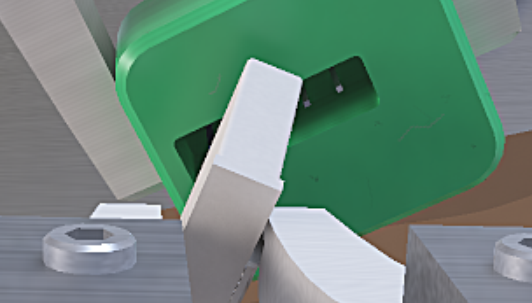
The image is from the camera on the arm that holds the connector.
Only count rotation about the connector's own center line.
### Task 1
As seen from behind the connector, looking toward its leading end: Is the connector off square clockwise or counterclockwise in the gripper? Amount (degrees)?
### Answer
17.3° clockwise
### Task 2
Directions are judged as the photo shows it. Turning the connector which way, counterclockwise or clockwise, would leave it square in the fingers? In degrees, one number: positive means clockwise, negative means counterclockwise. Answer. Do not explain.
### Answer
-17.3
